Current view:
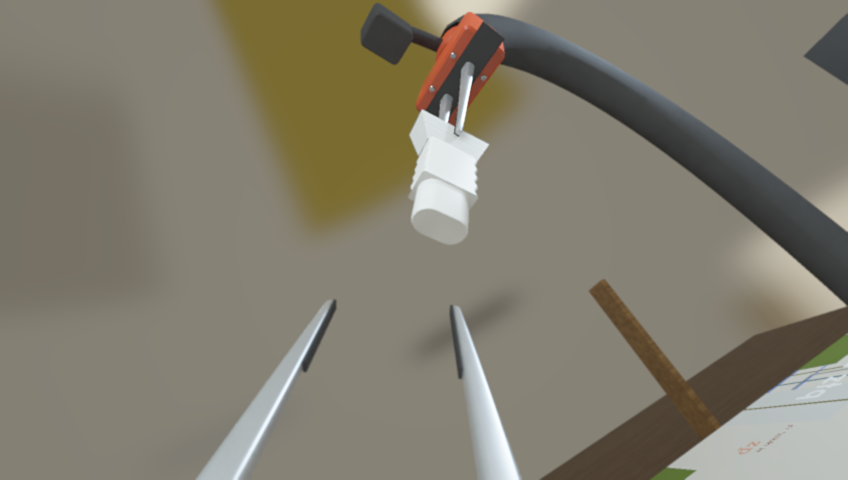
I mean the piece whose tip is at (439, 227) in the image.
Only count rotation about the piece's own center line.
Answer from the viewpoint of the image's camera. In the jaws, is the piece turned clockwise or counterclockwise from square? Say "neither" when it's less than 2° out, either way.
counterclockwise
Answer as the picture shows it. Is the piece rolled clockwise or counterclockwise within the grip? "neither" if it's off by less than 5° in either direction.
counterclockwise
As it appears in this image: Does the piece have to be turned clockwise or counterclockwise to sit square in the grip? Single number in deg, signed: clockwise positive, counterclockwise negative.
+6
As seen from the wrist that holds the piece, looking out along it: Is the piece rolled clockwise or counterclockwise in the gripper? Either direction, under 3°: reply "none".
clockwise
